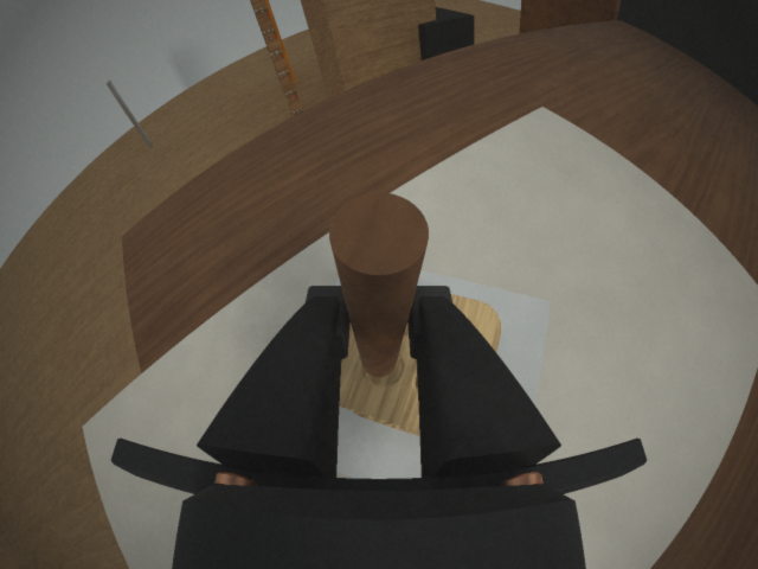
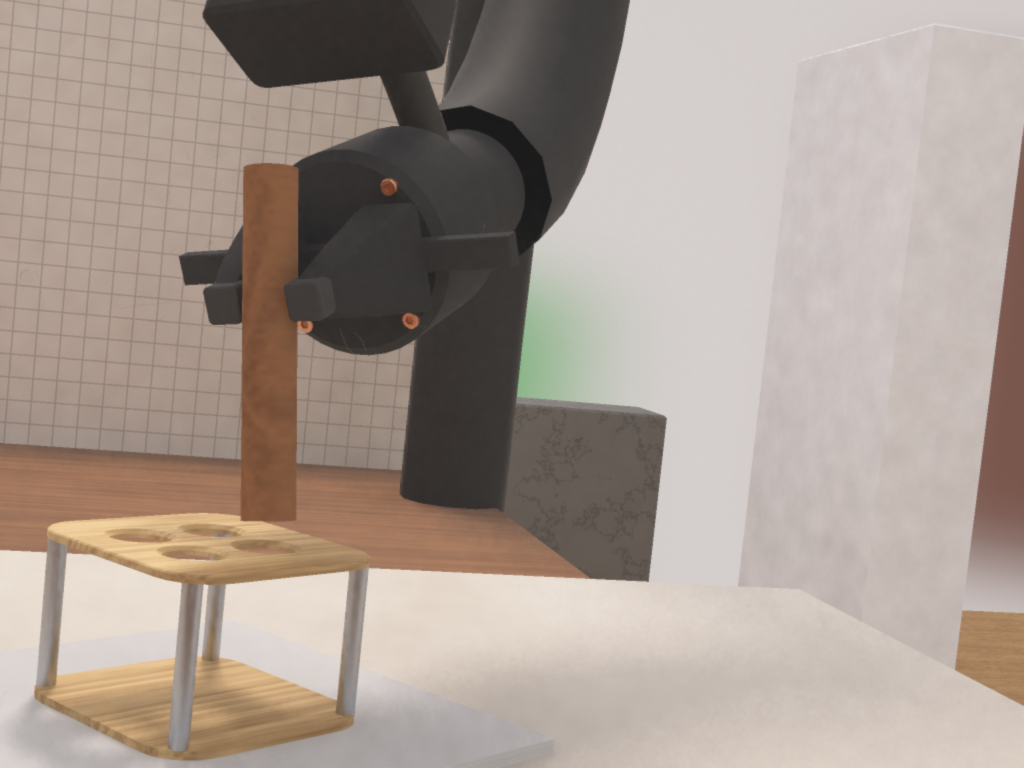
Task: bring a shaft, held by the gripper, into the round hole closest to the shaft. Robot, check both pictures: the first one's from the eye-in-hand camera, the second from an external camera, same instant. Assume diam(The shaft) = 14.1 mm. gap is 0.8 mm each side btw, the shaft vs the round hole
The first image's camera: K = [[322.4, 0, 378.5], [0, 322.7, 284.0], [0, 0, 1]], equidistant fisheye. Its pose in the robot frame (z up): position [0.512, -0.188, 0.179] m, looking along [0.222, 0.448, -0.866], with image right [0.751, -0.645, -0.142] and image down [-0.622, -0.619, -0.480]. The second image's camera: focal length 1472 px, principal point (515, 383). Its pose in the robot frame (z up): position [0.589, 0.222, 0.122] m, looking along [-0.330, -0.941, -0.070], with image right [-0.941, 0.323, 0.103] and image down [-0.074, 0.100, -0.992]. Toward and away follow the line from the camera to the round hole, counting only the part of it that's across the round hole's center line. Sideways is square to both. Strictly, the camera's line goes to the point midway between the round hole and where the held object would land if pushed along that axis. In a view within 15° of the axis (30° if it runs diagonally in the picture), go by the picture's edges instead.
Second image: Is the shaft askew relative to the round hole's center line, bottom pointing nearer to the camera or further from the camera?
nearer
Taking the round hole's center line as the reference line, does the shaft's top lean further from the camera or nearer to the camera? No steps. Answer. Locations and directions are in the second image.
further
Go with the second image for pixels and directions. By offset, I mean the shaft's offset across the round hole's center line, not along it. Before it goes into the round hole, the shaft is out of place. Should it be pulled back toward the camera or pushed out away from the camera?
Pushed out
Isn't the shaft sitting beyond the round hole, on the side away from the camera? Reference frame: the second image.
No
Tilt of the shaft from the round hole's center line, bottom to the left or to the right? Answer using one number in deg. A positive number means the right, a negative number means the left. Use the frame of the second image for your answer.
5
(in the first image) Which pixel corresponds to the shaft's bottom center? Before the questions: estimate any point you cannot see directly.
(378, 360)
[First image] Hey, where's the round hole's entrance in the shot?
(382, 366)
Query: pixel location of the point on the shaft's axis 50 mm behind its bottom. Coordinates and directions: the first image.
(378, 321)
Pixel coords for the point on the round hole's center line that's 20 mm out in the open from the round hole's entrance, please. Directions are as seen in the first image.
(375, 353)
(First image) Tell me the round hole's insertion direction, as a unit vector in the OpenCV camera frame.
[0.14, 0.48, 0.87]
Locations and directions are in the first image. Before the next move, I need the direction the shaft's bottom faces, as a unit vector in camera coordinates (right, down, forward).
[0.00, 0.42, 0.91]
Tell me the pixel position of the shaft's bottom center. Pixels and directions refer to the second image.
(268, 520)
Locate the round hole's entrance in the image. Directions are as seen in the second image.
(265, 546)
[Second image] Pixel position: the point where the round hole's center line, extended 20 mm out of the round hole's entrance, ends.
(272, 469)
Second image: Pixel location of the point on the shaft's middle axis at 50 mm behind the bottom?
(269, 325)
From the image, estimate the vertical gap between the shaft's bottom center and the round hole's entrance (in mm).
7.0 mm
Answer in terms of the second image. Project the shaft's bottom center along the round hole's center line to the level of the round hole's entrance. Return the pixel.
(266, 547)
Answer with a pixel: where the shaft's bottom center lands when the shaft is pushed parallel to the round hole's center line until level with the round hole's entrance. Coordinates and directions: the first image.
(381, 364)
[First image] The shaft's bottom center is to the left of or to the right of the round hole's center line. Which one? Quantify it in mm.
left, 0.1 mm
